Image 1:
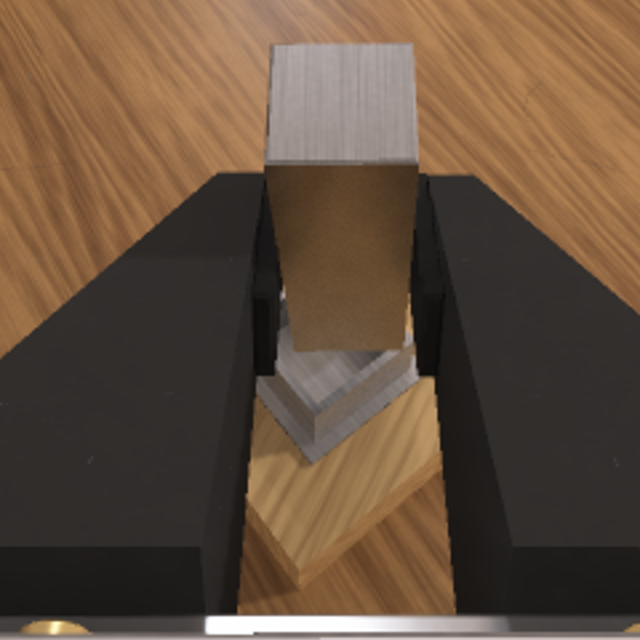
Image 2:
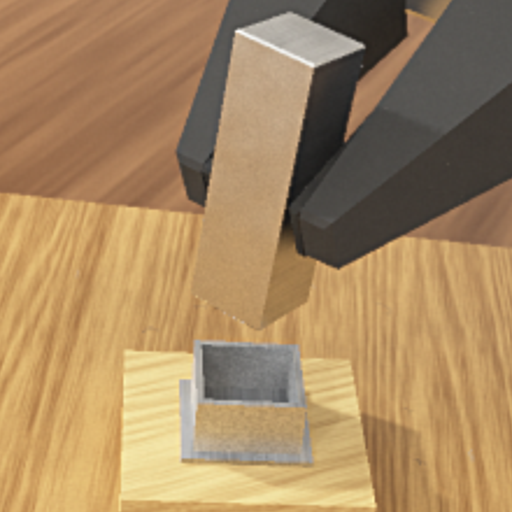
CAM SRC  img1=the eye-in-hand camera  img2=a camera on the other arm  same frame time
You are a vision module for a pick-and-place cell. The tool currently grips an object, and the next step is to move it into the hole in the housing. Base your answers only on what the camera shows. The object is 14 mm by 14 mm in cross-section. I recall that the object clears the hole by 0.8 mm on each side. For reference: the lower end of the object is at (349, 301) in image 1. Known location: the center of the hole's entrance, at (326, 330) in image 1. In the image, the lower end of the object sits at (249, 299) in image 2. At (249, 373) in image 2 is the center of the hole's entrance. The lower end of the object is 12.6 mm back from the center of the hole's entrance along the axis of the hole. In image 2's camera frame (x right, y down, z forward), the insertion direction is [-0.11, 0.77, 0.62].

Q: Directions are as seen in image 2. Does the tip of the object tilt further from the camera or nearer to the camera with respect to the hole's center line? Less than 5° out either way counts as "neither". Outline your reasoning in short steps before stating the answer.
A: If it were straight, the object would be seen about 57° from end-on
It's seen about 59° from end-on
Its top leans 59 - 57 = 2° further from the camera, so its tip points nearer to the camera
Final answer: neither
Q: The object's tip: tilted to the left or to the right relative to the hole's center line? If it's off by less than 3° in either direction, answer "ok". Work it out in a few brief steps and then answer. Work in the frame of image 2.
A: Tip at (249, 299)
30 mm back along its center line: (282, 134)
If it were straight, that would be at (265, 134)
The difference has a component of 16.5 px to the right
At about 6.54 px/mm, that's 16.5 / 6.54 = 2.5 mm
Its top leans asin(2.5 / 30) = 5° that way, so its tip points to the left
Final answer: left
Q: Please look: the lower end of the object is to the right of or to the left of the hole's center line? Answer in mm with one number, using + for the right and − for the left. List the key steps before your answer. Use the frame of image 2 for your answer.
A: Tip at (249, 299), hole at (249, 373)
Gap along the axis ≈ 12.6 mm
Pushed straight in, it lands at (243, 361)
Its miss has a component of 7.3 px to the left
Scale that way ≈ 5.89 px/mm
Offset = 7.3 / 5.89 = 1.2 mm
Final answer: -1.2
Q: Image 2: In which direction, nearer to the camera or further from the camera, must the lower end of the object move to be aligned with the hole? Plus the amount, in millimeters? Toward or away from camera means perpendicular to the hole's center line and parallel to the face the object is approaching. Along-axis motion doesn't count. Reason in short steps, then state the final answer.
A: Image 2: tip at (249, 299), hole at (249, 373)
Image 1: tip at (349, 301), hole at (326, 330)
Let g be the gap along the axis, d the offset away from image 2's camera, and s the offset to the right in image 2
s ≈ -1.2 mm
In image 2 it looks 12.1 mm out along the axis: 0.81 g + 0.58 d = 12.1
In image 1 it looks 3.9 mm out along the axis: 0.45 g - 0.74 d - 0.51 s = 3.9
Solving: g = 12.6 mm, d = 3.2 mm
Final answer: 3.2 mm nearer
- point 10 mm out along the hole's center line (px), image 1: (327, 296)
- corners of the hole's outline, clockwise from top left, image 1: (249, 322), (334, 263), (403, 338), (316, 404)
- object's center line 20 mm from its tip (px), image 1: (346, 229)
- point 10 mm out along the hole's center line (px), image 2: (254, 324)
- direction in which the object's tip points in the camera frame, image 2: [-0.20, 0.78, 0.59]
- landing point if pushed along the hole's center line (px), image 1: (345, 343)
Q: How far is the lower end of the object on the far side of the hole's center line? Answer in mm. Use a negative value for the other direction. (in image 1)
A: -1.9
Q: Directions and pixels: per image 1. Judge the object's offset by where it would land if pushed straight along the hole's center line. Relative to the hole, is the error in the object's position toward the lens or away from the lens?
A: Toward the lens
